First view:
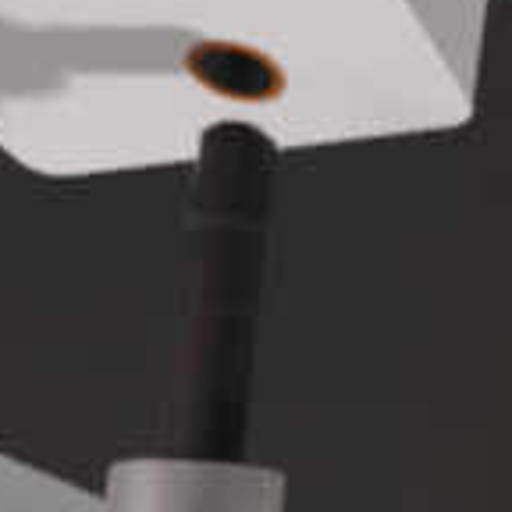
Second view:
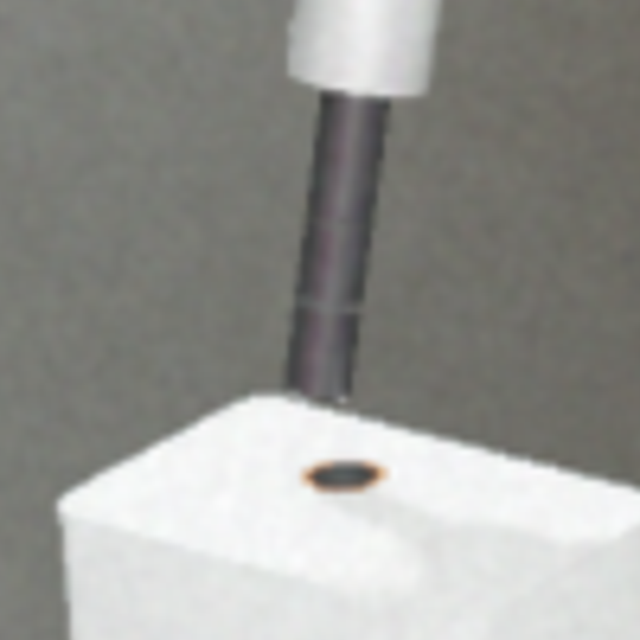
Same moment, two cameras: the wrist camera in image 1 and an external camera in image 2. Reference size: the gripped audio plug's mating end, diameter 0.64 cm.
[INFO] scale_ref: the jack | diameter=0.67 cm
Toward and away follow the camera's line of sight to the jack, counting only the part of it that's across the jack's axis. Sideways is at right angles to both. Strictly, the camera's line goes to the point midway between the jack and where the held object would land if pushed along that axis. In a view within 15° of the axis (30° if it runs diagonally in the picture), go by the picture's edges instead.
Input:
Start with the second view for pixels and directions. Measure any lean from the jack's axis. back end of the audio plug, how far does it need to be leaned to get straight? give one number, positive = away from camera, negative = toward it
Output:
-8.5°
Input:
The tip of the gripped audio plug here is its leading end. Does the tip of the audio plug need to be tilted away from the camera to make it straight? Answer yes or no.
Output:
yes
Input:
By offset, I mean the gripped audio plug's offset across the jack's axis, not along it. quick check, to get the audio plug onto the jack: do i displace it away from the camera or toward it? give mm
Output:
toward the camera, 0.9 mm
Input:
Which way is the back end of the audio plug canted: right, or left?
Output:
It's canted right.
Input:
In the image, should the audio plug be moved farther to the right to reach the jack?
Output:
Yes
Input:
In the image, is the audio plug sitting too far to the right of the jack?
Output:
No
